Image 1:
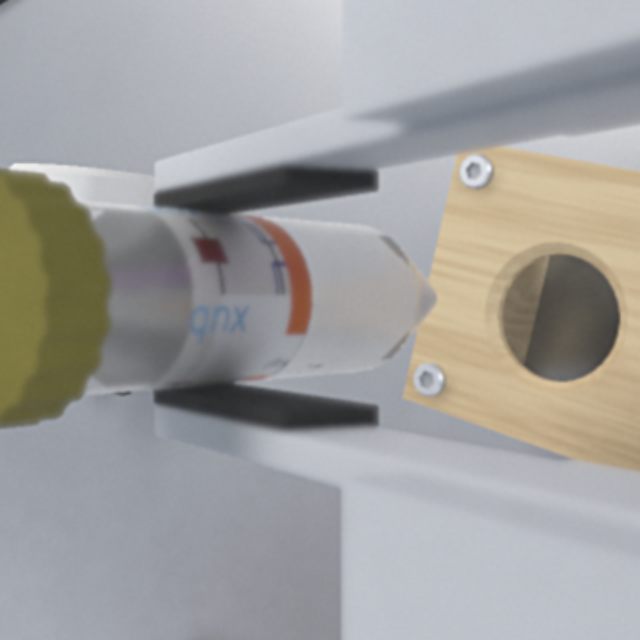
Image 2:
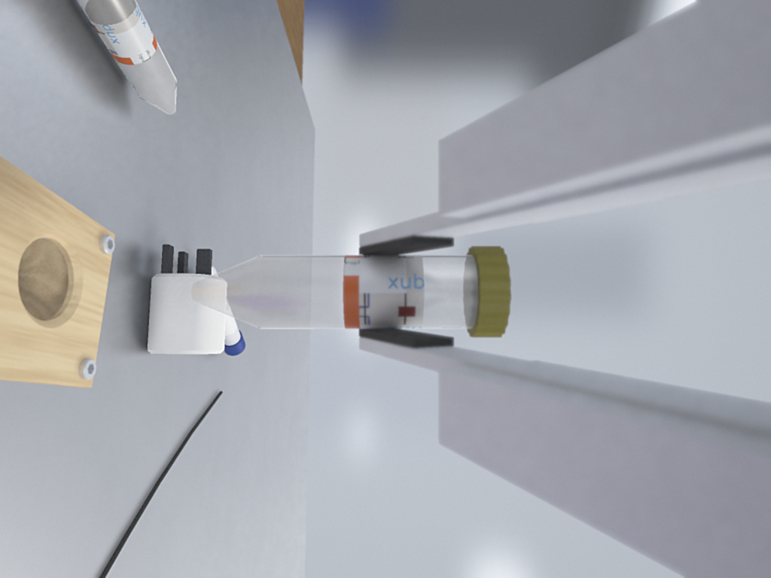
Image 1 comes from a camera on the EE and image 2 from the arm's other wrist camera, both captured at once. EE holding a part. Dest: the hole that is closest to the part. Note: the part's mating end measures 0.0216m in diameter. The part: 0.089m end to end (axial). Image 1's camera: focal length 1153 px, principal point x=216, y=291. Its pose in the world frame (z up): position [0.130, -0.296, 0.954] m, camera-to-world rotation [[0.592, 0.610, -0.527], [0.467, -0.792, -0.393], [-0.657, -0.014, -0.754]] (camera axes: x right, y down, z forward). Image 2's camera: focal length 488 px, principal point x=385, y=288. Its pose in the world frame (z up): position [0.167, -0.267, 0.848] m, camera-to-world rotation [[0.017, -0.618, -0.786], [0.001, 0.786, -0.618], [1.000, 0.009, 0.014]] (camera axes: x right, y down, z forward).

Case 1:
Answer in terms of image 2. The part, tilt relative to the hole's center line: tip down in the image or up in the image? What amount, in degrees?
Down, 1°

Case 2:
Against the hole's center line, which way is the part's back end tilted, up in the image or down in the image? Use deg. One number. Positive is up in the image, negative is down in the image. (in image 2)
1

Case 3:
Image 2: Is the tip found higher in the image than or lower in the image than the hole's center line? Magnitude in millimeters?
Lower, 3.3 mm

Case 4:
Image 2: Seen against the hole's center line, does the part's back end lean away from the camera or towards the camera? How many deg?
0°

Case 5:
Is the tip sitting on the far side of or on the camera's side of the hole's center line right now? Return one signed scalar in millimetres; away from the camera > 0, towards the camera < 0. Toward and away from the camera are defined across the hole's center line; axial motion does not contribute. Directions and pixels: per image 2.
4.5
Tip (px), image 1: x=422, y=298
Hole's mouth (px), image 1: x=552, y=317
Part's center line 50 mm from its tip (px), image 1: x=216, y=298
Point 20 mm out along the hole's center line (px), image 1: x=501, y=318
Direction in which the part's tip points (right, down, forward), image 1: [0.66, 0.00, 0.75]
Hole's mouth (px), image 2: x=53, y=279
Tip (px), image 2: x=194, y=291
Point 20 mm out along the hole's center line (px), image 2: x=125, y=279
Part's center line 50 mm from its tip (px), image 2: x=365, y=291
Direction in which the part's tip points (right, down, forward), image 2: [-1.00, 0.00, -0.01]
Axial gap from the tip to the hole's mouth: 38.0 mm
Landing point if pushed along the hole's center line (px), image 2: x=64, y=290
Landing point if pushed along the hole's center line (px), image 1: x=529, y=300

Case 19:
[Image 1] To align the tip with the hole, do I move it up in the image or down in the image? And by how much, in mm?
Down, 3.2 mm
